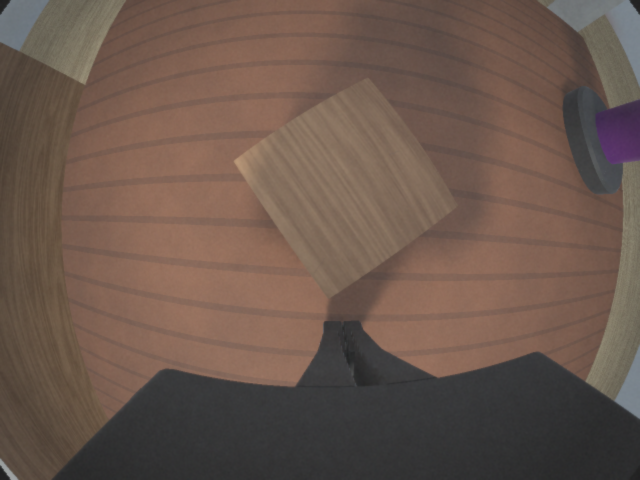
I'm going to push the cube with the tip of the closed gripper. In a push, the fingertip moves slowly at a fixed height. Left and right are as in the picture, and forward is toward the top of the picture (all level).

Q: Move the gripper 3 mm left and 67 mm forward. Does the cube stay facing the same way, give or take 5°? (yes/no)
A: no

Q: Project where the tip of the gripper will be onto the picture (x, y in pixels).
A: [336, 182]
